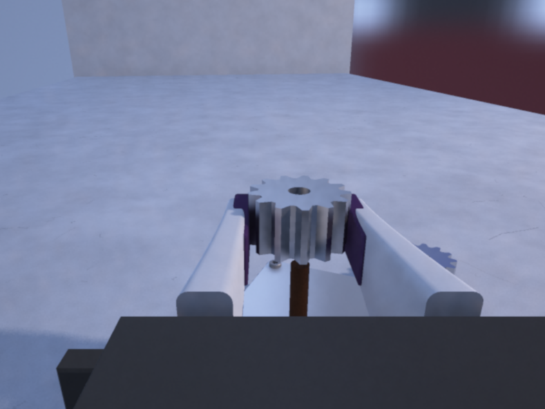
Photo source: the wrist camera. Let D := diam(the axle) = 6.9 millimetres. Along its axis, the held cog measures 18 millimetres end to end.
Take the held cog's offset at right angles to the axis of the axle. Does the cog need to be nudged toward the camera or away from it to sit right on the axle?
Away from it
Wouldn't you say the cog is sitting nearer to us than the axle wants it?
Yes
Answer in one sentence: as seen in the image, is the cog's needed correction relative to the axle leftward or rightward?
Its needed correction is rightward.
